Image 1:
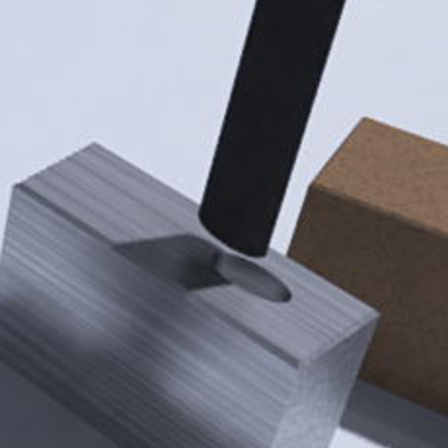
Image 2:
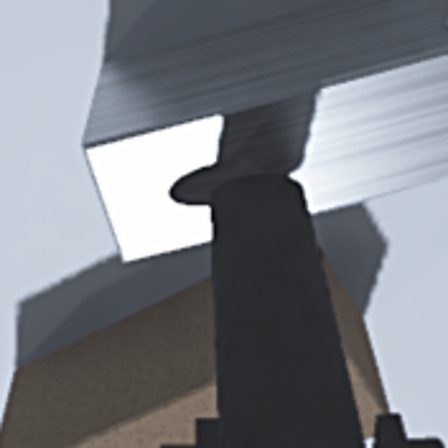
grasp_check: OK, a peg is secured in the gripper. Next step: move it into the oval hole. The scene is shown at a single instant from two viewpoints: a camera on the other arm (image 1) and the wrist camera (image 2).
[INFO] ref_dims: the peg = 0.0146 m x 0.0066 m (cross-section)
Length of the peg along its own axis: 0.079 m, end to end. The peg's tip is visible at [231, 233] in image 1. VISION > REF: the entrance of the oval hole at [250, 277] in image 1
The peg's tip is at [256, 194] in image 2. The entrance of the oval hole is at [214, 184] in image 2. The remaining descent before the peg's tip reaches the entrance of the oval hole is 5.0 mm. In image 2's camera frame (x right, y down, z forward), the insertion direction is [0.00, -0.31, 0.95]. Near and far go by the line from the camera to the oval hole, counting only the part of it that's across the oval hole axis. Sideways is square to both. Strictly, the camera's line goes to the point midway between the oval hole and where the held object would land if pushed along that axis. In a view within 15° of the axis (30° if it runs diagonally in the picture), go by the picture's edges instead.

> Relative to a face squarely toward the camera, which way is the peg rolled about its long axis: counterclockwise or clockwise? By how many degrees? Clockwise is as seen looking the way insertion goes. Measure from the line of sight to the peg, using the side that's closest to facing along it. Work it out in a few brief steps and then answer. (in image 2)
Across its tip, its midline runs from [209, 199] to [303, 188]
Square to the camera, that would run from [209, 200] to [303, 187]
So it's rolled about 1° clockwise
Answer: 1° clockwise
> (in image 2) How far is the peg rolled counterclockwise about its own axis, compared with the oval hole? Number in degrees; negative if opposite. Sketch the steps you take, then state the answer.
Across its tip, its midline runs from [209, 199] to [303, 188]
Matched to the oval hole, that would run from [210, 205] to [302, 182]
So it's rolled about 8° clockwise
Answer: -8
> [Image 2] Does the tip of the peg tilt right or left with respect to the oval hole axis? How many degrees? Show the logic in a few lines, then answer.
Tip at [256, 194]
50 mm back along its center line: [284, 393]
If it were straight, that would be at [284, 393]
The difference has a component of 0.0 px left
At about 9.39 px/mm, that's 0.0 / 9.39 = 0.0 mm
Its back end leans asin(0.0 / 50) = 0° that way
Answer: 0°
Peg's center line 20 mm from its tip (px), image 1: [260, 136]
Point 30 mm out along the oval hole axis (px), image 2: [220, 282]
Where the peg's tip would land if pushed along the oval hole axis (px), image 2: [254, 180]
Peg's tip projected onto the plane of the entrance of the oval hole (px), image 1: [225, 256]
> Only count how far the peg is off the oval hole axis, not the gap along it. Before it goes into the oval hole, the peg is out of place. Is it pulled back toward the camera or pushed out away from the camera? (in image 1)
Pushed out
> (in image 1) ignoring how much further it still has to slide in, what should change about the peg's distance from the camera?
make it closer
